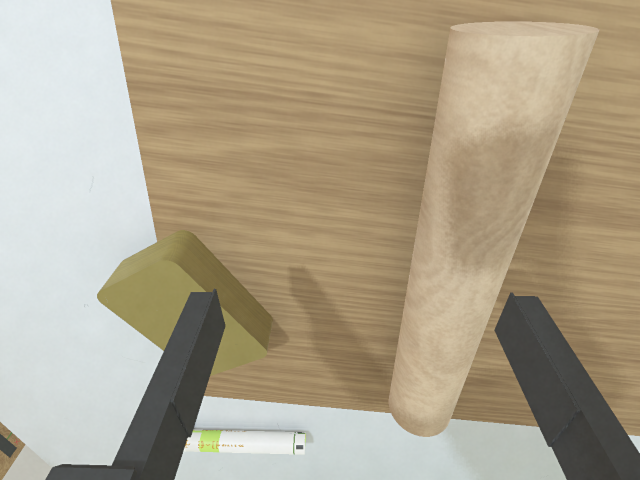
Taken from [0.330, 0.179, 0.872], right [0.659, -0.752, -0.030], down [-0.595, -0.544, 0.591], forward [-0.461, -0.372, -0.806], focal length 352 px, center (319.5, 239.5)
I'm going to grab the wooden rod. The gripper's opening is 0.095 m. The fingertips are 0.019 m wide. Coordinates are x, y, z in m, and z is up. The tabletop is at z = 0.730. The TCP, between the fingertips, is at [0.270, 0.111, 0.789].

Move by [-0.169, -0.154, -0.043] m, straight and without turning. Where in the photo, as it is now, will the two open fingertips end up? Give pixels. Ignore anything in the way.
[285, 460] and [401, 463]

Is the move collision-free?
No
